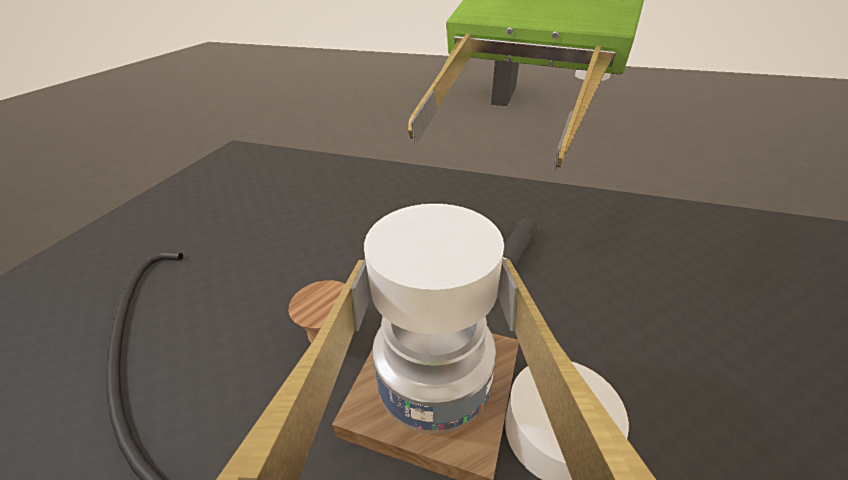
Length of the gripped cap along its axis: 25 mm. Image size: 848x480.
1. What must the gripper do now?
It's lined up and straight, so guide it straight on.
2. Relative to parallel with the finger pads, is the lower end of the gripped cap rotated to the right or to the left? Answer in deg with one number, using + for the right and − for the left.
0
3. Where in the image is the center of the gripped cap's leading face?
[434, 284]
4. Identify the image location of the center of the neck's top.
[433, 319]
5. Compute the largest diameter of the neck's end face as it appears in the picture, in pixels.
101
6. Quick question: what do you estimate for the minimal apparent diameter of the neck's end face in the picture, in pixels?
77
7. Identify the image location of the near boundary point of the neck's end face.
[434, 362]
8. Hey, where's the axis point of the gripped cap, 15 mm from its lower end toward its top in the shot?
[433, 259]
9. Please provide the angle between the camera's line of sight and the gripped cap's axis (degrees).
46
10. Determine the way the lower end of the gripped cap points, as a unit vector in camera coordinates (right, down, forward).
[0.02, 0.78, 0.63]
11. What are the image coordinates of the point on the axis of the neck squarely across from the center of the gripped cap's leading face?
[433, 284]
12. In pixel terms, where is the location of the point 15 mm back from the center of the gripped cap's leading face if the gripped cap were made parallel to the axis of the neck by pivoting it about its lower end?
[434, 259]
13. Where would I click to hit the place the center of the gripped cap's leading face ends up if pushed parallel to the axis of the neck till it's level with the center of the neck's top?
[434, 319]
